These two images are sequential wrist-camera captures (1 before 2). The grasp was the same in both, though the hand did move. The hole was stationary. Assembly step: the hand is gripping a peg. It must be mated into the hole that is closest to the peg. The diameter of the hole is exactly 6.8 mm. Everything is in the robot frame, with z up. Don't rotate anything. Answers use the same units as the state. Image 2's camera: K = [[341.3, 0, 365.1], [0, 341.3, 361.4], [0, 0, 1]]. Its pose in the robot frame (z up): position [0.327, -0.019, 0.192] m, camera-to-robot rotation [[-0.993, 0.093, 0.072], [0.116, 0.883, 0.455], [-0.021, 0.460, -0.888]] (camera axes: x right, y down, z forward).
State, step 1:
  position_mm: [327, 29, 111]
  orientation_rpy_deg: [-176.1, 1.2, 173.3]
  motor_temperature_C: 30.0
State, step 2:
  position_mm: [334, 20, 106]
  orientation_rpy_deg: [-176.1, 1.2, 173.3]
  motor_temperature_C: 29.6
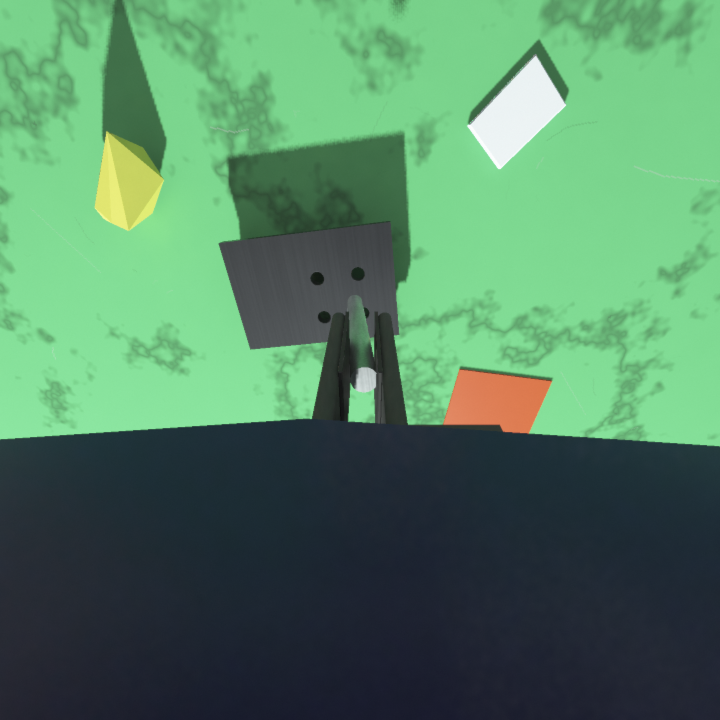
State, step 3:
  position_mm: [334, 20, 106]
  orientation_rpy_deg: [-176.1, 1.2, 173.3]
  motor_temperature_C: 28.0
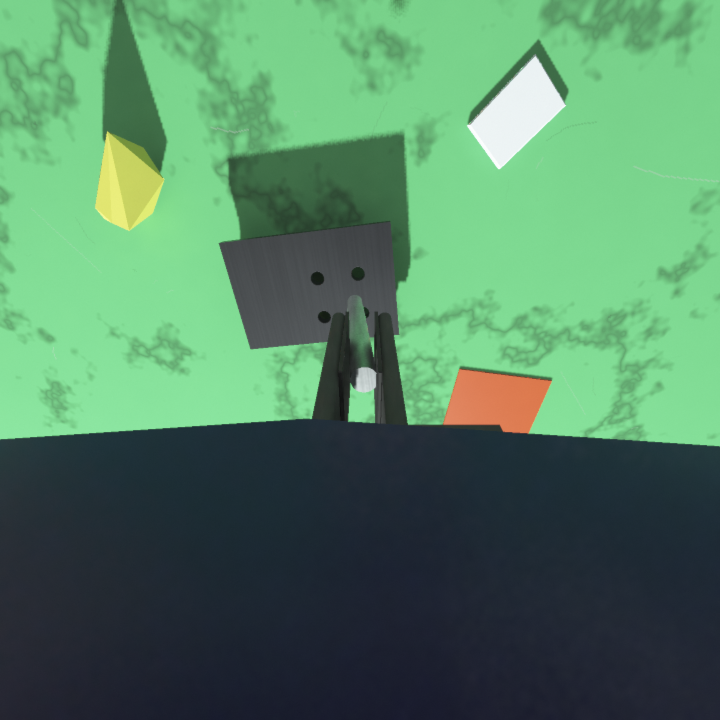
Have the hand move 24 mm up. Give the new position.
[334, 20, 130]
